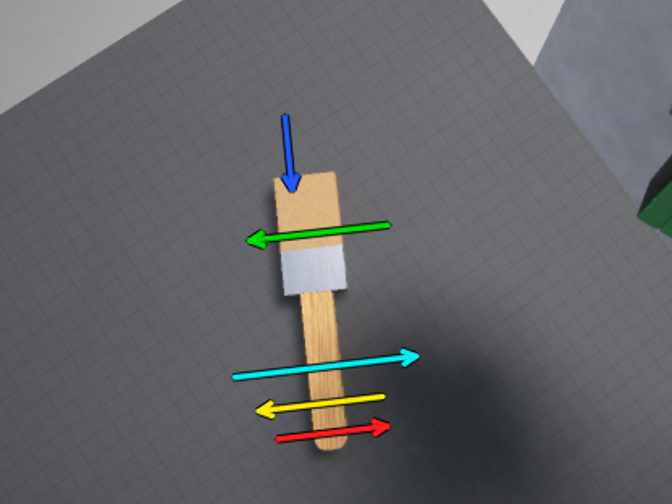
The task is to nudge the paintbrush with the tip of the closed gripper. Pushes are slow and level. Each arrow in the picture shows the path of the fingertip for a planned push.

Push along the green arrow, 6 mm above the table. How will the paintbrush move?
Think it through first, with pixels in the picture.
The push goes from [388, 225] to [250, 240].
In the picture, it goes mostly left.
The center of mass is at [316, 290].
The push's line passes above the center of mass.
Pushing left, above the center of mass, turns it counterclockwise.
Answer: It slides, and turns counterclockwise by about 40° (seen from above).
